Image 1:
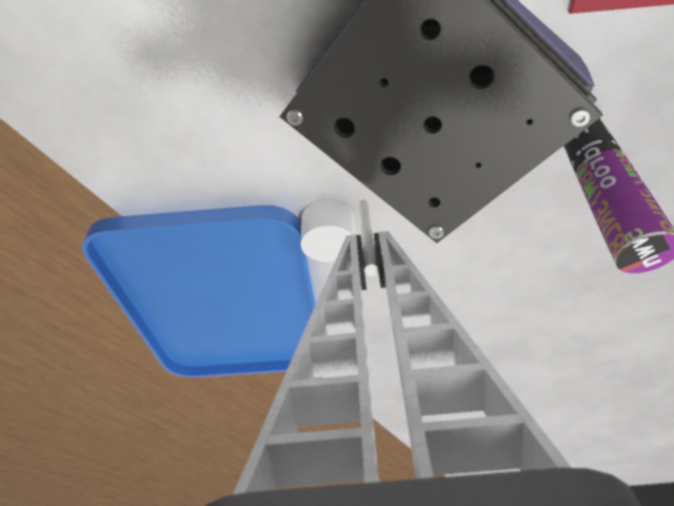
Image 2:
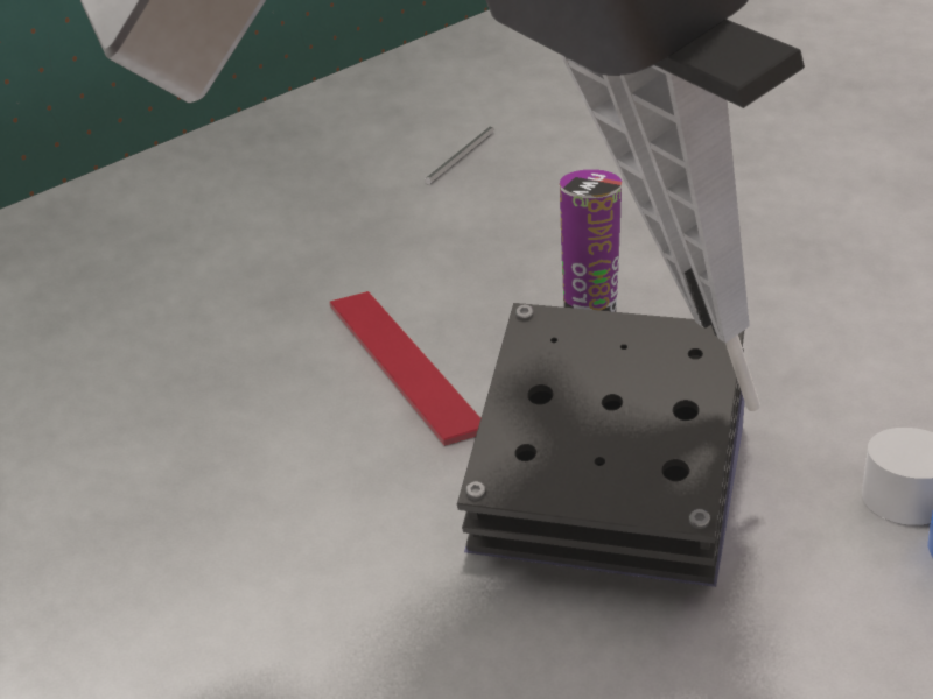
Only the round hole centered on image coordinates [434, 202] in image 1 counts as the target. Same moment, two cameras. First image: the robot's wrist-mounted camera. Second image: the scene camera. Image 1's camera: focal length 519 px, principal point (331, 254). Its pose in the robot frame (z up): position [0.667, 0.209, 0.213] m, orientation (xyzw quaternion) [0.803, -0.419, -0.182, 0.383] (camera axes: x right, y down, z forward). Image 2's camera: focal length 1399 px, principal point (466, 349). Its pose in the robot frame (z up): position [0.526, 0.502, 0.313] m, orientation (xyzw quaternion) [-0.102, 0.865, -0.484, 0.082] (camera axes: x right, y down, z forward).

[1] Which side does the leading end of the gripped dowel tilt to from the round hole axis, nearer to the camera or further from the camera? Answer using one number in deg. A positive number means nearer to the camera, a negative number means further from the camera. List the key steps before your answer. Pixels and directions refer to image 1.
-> If it were straight, the gripped dowel would be seen about 35° from end-on
It's seen about 25° from end-on
Its tail end leans 35 - 25 = 10° nearer to the camera, so its leading end points further from the camera
So: -10

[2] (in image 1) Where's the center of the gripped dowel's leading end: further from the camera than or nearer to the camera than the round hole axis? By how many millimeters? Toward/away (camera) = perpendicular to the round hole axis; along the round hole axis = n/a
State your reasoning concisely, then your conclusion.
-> Image 1: leading end at (363, 204), round hole at (434, 202)
Image 2: leading end at (753, 406), round hole at (695, 353)
Let g be the gap along the axis, d the offset away from image 1's camera, and s the offset to the right in image 1
s ≈ -30.3 mm
In image 1 it looks 5.1 mm out along the axis: 0.54 g + 0.84 d + 0.1 s = 5.1
In image 2 it looks 19.6 mm across the axis (right is positive): 0.92 d - 0.38 s = 19.6
Solving: g = 1.4 mm, d = 8.8 mm
So: 8.8 mm further

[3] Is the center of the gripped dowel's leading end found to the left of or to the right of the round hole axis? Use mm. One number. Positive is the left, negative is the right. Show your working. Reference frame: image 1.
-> Leading end at (363, 204), round hole at (434, 202)
Gap along the axis ≈ 1.7 mm
Pushed straight in, it lands at (363, 202)
Its miss has a component of 68.4 px to the left
Scale that way ≈ 2.26 px/mm
Offset = 68.4 / 2.26 = 30.3 mm
So: +30.3

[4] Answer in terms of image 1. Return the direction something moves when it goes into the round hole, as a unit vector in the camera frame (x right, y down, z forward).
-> [0.23, -0.61, 0.75]

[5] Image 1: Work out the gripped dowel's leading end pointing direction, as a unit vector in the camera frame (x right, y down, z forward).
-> [0.00, -0.50, 0.86]

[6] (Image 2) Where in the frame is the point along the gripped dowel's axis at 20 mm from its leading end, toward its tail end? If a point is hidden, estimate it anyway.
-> (740, 364)

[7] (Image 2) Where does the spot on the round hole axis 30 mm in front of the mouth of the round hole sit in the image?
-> (695, 296)

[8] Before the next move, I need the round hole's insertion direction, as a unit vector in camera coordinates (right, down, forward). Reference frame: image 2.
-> [0.12, 0.65, 0.75]

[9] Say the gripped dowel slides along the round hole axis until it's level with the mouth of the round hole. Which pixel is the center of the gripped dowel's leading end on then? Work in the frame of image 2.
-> (753, 409)

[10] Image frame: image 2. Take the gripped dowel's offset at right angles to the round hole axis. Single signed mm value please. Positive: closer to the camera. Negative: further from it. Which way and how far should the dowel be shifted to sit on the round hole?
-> -24.0

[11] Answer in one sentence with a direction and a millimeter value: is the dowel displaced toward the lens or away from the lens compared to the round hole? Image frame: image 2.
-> It is displaced 24.0 mm toward the lens.
